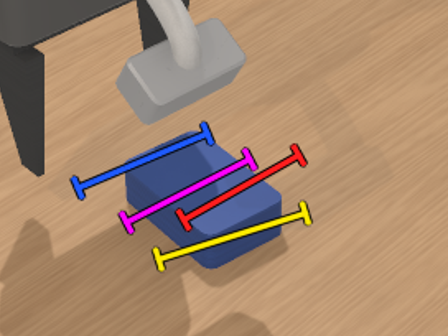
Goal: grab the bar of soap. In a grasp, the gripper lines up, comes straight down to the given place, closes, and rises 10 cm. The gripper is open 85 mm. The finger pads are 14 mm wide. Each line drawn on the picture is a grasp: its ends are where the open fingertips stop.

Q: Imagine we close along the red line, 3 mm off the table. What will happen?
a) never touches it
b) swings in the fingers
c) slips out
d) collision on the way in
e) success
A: d
